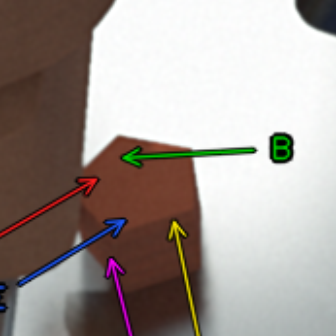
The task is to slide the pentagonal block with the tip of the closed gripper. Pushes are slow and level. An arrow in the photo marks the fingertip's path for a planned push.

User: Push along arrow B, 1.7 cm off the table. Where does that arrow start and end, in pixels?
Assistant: From [253, 150] to [123, 157]

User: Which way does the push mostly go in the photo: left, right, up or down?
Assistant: left

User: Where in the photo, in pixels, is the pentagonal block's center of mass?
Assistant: [142, 211]

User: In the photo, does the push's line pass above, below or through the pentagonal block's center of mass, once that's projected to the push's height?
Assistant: Above it

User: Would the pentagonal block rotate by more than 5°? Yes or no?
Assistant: Yes
